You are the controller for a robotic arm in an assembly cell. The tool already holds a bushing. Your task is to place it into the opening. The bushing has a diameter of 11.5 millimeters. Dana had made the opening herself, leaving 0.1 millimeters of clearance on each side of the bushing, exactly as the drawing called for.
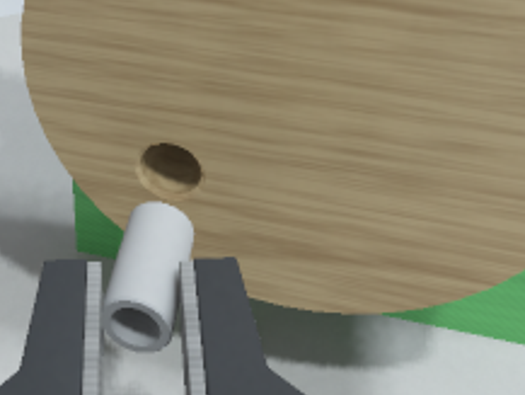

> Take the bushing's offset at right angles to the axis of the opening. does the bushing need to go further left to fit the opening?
yes
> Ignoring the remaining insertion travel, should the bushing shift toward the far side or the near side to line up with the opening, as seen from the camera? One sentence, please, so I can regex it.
It should shift toward the far side.
